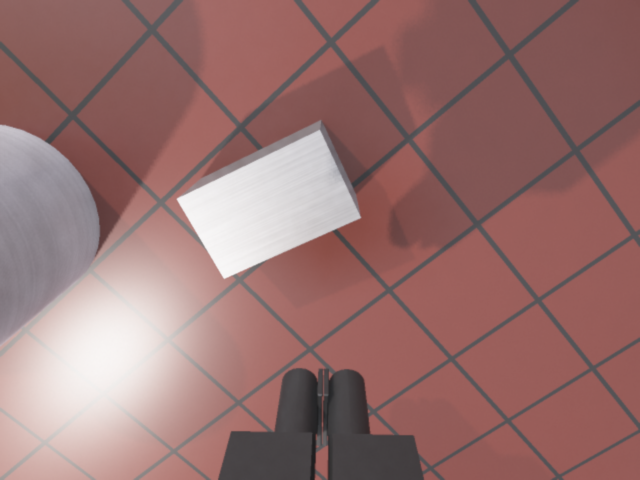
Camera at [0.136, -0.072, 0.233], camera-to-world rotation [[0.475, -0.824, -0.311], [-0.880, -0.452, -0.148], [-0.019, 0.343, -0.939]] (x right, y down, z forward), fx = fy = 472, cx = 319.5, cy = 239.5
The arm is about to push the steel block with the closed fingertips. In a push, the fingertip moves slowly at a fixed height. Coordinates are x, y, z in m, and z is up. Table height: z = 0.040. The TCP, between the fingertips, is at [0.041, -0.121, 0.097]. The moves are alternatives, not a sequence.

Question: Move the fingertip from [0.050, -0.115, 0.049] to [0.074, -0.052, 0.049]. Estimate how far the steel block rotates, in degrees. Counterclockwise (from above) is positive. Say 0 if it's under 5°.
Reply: -29

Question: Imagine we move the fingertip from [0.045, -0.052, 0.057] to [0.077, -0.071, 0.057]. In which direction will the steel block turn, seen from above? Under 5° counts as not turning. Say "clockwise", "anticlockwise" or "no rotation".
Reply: no rotation

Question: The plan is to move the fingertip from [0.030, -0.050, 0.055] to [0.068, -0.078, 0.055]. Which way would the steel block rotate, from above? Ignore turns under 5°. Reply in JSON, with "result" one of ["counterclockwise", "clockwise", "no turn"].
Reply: {"result": "counterclockwise"}
